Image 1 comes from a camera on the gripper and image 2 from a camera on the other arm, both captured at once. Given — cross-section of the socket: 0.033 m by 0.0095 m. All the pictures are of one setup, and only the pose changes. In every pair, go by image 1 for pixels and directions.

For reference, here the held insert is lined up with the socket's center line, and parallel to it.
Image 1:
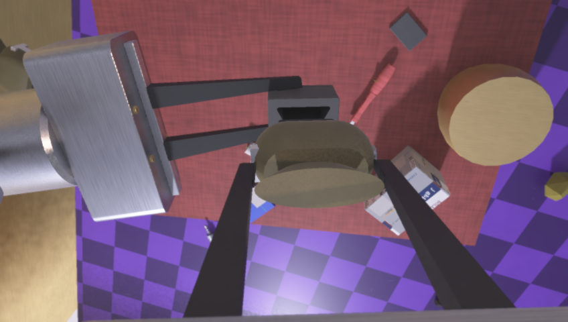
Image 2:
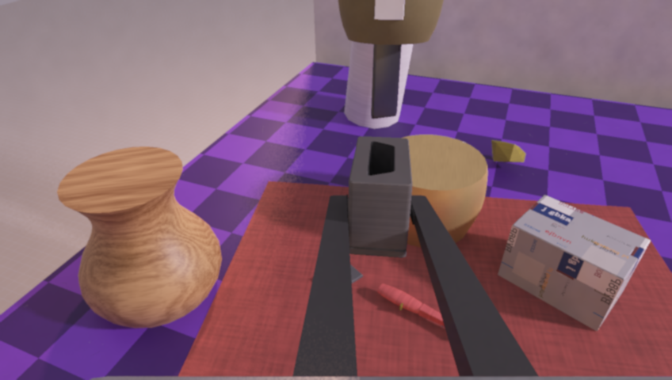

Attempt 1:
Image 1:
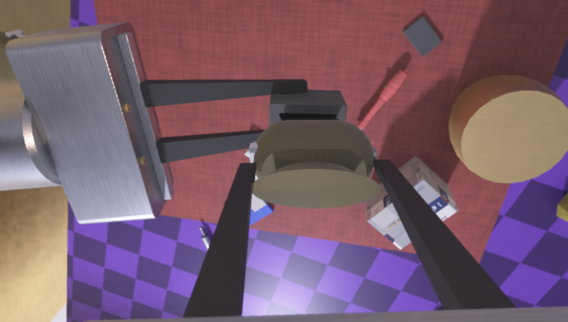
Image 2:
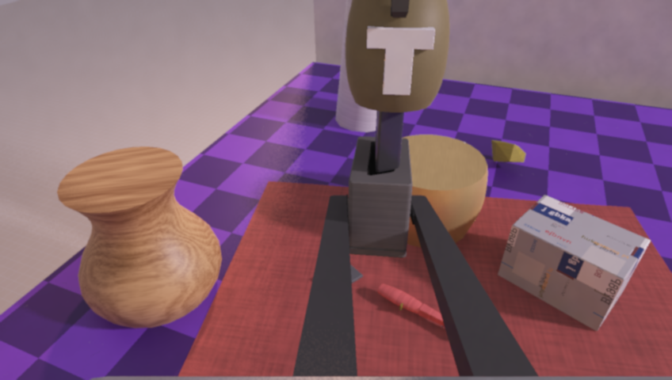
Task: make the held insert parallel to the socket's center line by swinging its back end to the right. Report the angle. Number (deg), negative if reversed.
2.0
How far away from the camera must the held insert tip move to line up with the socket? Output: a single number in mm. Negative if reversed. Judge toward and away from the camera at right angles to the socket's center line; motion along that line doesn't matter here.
-1.9
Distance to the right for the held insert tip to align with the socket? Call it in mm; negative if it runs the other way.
-1.2
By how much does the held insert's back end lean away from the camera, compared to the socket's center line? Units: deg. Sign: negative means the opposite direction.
0.1
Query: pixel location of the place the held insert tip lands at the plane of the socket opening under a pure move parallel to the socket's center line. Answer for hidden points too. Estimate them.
(310, 124)

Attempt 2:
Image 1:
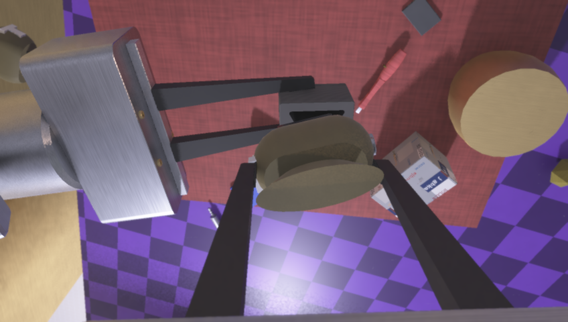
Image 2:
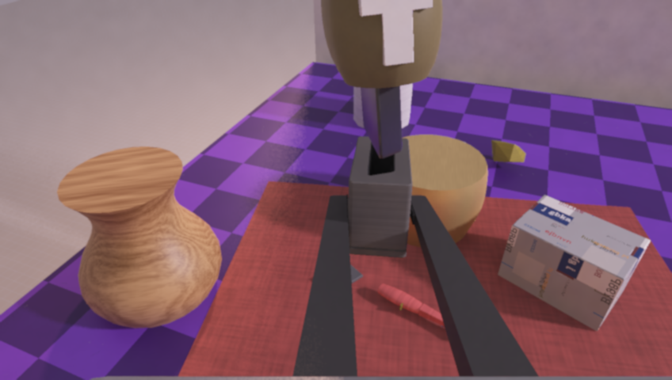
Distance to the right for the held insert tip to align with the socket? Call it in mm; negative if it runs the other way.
7.3
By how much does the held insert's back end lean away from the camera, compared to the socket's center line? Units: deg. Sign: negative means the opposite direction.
-5.9
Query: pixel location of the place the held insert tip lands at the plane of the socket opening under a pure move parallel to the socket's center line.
(304, 118)

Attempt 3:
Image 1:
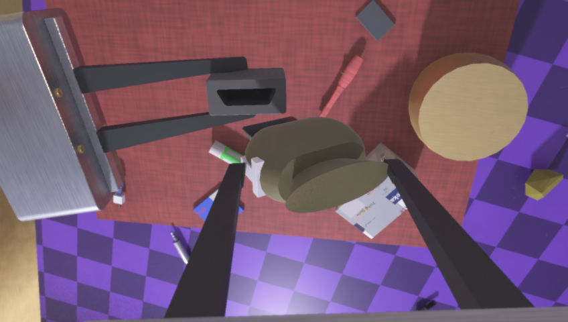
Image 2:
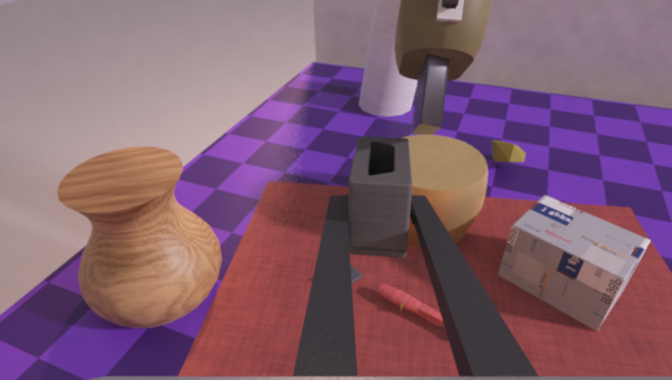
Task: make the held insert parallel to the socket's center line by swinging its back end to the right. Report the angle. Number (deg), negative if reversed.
-26.2
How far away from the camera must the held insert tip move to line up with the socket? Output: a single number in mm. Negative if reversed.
-14.5
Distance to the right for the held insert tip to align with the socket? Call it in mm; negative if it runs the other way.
-13.0
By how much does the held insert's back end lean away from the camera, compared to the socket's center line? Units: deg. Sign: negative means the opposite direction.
0.5
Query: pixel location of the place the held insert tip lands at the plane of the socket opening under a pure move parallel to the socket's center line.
(267, 123)
